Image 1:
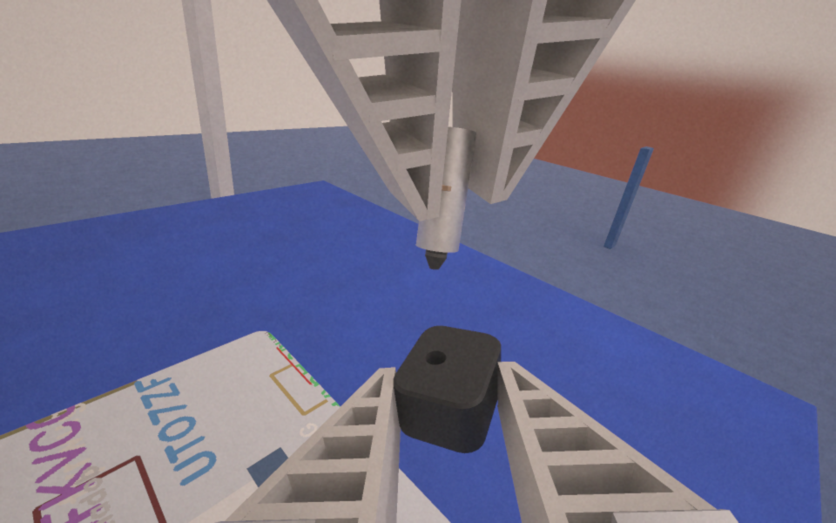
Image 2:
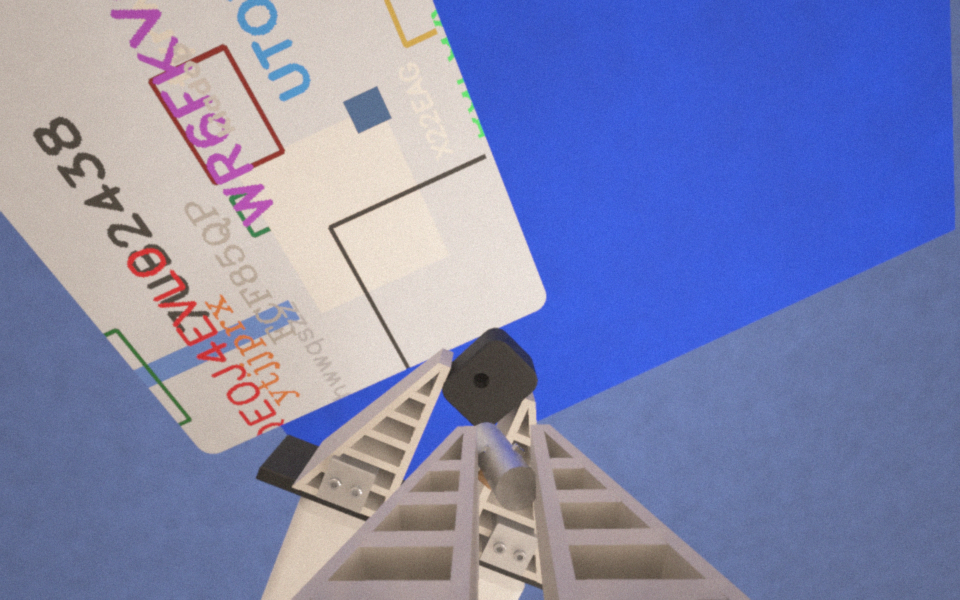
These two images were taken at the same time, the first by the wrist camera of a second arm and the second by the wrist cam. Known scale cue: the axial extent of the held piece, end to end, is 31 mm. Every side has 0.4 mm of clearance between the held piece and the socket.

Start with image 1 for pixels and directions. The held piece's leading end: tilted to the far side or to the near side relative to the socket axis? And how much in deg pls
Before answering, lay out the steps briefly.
If it were straight, the held piece would be seen about 63° from end-on
It's seen about 77° from end-on
Its tail end leans 77 - 63 = 14° to the far side, so its leading end points to the near side
Final answer: Near side, 14 deg
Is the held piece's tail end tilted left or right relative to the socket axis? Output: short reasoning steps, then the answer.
Leading end at (434, 268)
30 mm back along its center line: (452, 135)
If it were straight, that would be at (423, 135)
The difference has a component of 30.4 px right
At about 4.79 px/mm, that's 30.4 / 4.79 = 6.3 mm
Its tail end leans asin(6.3 / 30) = 12° that way, so its leading end points left
Final answer: Right
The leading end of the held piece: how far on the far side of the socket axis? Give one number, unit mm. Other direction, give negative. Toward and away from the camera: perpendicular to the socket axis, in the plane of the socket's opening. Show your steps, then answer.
Image 1: leading end at (434, 268), socket at (435, 357)
Image 2: leading end at (479, 433), socket at (481, 380)
Let g be the gap along the axis, d the offset away from image 1's camera, and s the offset to the right in image 1
s ≈ 1.4 mm
In image 1 it looks 20.2 mm out along the axis: 0.77 g + 0.64 d - 0.01 s = 20.2
In image 2 it looks 14.7 mm out along the axis: 0.4 g - 0.86 d + 0.32 s = 14.7
Solving: g = 28.9 mm, d = -3.1 mm
Final answer: -3.1
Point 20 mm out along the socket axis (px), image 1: (430, 295)
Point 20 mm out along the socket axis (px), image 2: (479, 407)
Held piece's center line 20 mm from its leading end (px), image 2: (501, 465)
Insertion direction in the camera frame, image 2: [0.04, -0.22, 0.97]
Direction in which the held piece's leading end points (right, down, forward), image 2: [-0.24, -0.08, 0.97]
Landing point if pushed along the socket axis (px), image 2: (481, 389)
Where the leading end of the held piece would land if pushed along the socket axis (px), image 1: (441, 365)
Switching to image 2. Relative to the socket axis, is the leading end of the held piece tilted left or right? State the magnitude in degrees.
Left, 16 deg
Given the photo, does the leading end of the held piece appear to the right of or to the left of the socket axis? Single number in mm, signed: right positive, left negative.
0.3
